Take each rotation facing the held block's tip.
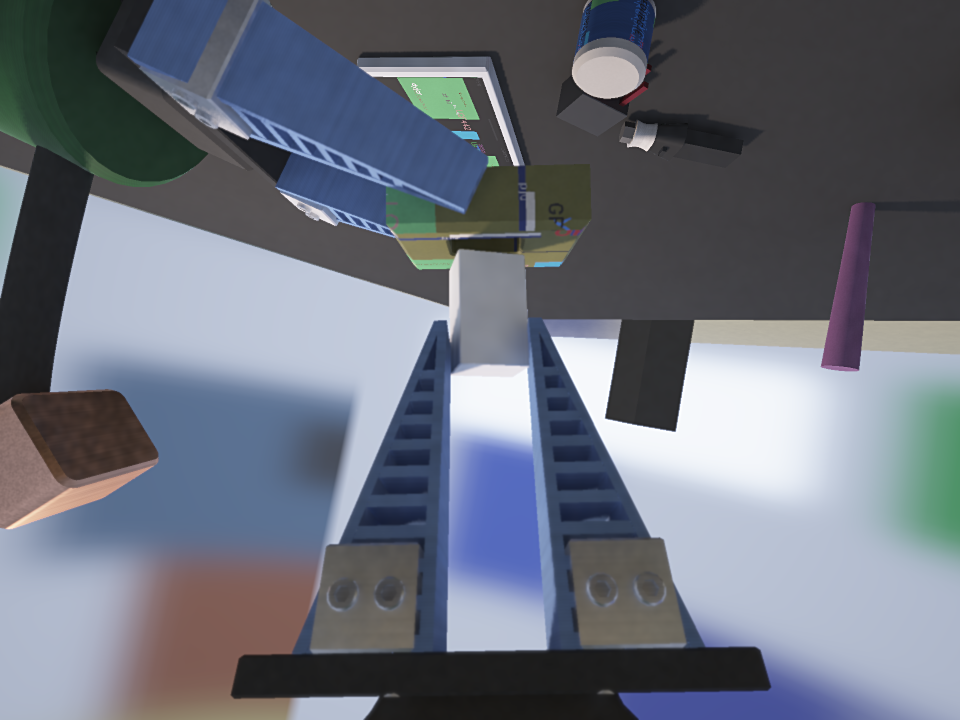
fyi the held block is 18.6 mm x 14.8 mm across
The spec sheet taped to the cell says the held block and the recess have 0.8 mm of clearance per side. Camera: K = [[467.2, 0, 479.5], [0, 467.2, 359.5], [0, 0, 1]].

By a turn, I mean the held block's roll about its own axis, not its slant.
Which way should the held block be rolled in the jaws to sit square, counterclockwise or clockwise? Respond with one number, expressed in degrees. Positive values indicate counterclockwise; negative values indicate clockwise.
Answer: -15.1
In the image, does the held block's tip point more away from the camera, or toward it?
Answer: Away
